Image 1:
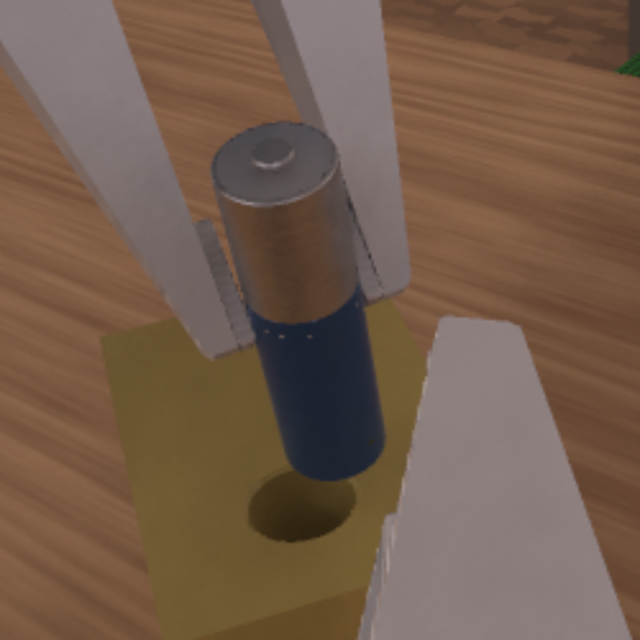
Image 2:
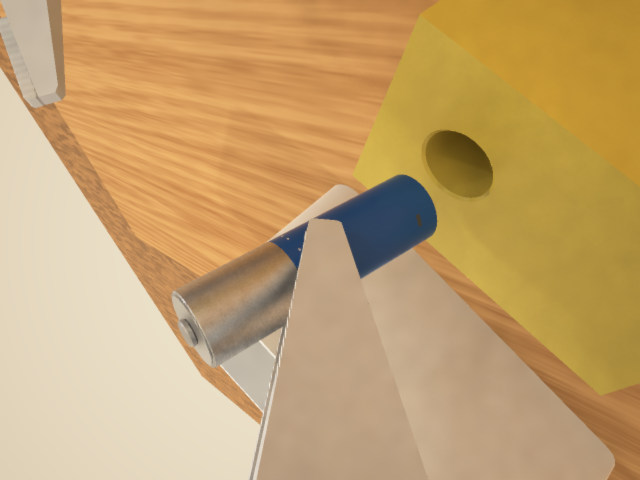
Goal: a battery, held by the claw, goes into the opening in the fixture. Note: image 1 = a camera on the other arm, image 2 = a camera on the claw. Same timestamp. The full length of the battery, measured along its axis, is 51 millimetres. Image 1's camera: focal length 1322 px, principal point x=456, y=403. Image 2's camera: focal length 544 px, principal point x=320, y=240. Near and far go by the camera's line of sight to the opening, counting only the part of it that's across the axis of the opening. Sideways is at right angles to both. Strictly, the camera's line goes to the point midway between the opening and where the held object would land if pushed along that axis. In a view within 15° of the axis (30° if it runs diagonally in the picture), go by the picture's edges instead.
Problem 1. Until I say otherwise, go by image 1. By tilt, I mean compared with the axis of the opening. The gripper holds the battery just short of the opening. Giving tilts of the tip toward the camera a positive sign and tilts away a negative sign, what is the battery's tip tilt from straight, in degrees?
-11°
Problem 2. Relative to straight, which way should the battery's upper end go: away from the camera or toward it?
Its upper end should go away from the camera.
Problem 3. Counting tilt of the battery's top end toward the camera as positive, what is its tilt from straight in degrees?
11°
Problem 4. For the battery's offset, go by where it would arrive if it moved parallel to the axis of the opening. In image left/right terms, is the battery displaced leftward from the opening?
No
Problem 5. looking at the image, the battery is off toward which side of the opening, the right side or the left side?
the right side
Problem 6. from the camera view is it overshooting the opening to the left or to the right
to the right
